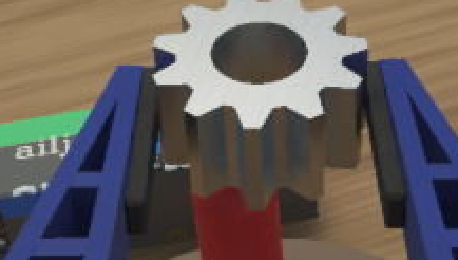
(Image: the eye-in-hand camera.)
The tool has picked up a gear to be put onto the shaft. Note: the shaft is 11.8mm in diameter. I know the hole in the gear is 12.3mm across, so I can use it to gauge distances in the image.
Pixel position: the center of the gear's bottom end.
(262, 130)
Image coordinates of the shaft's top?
(233, 185)
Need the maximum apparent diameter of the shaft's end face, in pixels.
85 px
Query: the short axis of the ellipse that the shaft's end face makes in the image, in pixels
61 px
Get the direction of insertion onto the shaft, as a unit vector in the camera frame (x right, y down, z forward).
[0.09, 0.89, 0.45]
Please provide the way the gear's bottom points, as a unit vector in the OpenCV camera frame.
[0.05, 0.87, 0.49]
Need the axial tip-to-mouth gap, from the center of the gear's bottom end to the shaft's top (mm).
10.5 mm
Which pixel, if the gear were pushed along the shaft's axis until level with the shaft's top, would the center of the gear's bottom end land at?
(268, 190)
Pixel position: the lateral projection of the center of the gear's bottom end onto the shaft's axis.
(226, 126)
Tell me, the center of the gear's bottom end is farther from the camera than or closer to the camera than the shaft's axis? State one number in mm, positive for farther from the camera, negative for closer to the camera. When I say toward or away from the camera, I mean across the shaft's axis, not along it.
-1.7
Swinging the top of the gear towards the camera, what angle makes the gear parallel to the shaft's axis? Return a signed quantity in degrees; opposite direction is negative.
-2.3
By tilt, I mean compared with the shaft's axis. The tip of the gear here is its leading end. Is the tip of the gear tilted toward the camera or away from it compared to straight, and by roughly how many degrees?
Away from the camera, 2.3°
